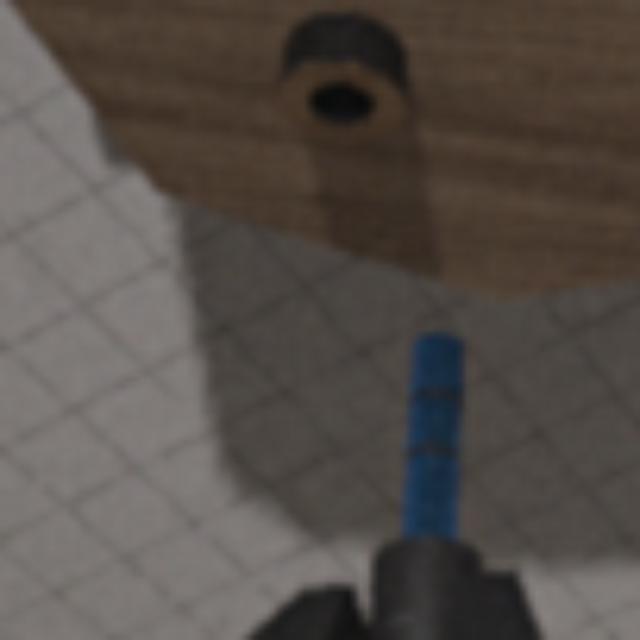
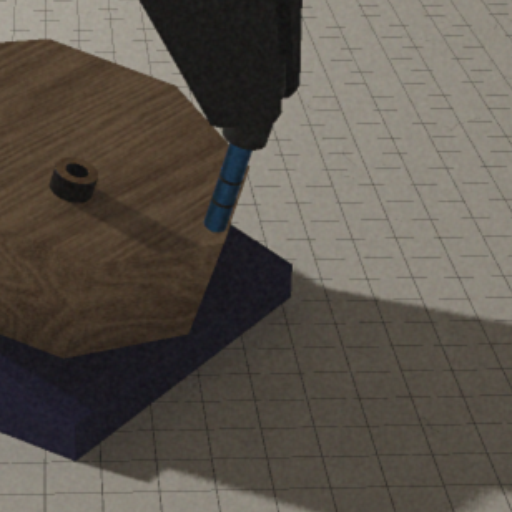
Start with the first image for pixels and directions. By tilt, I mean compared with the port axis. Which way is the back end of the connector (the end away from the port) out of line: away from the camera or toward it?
Toward it

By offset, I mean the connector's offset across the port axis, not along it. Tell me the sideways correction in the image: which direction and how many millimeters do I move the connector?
Left, 11.7 mm

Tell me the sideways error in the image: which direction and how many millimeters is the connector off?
Right, 11.7 mm

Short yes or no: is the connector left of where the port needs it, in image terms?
No

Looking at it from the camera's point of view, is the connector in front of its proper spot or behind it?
behind

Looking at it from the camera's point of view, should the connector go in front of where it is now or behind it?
front

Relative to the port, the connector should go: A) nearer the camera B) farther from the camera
A
